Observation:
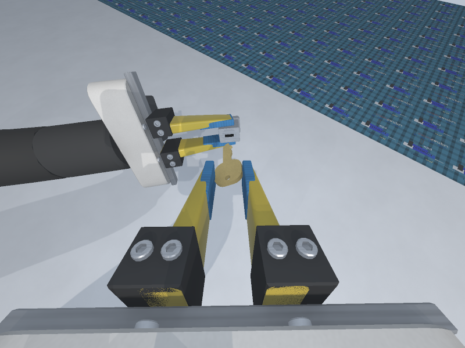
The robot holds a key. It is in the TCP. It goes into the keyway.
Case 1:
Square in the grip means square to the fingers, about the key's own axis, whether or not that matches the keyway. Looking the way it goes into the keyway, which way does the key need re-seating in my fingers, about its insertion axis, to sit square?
Clockwise

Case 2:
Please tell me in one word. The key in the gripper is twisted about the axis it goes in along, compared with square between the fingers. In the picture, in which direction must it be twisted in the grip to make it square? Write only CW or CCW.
CW

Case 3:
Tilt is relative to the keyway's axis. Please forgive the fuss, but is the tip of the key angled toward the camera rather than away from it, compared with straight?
Yes
